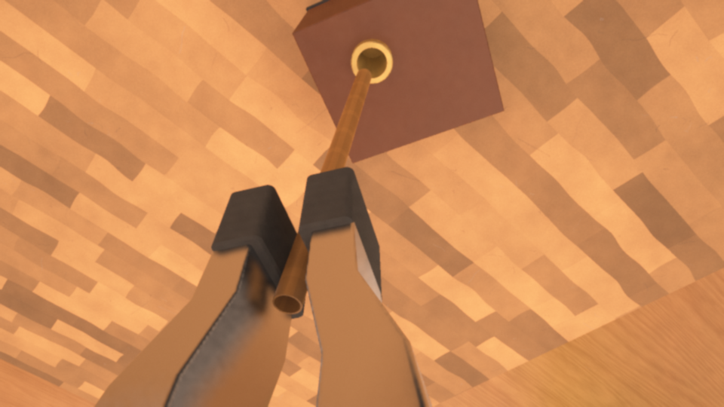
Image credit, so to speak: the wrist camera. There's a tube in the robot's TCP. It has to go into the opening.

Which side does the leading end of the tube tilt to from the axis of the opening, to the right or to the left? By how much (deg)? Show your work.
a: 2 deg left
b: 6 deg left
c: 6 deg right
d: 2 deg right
Leading end at [364, 75]
50 mm back along its center line: [341, 144]
If it were straight, that would be at [360, 130]
The difference has a component of 19.1 px to the left
At about 3.5 px/mm, that's 19.1 / 3.5 = 5.5 mm
Its rear end leans asin(5.5 / 50) = 6° that way, so its leading end points to the right
Answer: c
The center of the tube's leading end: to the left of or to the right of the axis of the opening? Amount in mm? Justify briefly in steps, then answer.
Leading end at [364, 75], opening at [371, 63]
Gap along the axis ≈ 8.1 mm
Pushed straight in, it lands at [364, 69]
Its miss has a component of 7.0 px to the left
Scale that way ≈ 2.56 px/mm
Offset = 7.0 / 2.56 = 2.7 mm
Answer: left, 2.7 mm
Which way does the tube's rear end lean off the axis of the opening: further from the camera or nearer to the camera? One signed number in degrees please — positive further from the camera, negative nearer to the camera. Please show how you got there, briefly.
Leading end at [364, 75]
50 mm back along its center line: [341, 144]
If it were straight, that would be at [360, 130]
The difference has a component of 15.5 px further from the camera
At about 3.21 px/mm, that's 15.5 / 3.21 = 4.8 mm
Its rear end leans asin(4.8 / 50) = 6° that way, so its leading end points nearer to the camera
Answer: 6
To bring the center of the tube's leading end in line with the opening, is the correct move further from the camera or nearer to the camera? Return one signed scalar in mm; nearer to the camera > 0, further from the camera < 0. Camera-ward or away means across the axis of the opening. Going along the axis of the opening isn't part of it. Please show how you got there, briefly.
Leading end at [364, 75], opening at [371, 63]
Gap along the axis ≈ 8.1 mm
Pushed straight in, it lands at [364, 69]
Its miss has a component of 6.6 px further from the camera
Scale that way ≈ 2.58 px/mm
Offset = 6.6 / 2.58 = 2.6 mm
Answer: 2.6
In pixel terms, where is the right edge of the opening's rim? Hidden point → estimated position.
[387, 63]
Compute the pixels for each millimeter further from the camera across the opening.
2.6
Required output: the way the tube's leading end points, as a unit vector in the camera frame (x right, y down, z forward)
[0.14, -0.62, 0.78]
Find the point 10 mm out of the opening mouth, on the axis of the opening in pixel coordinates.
[371, 70]
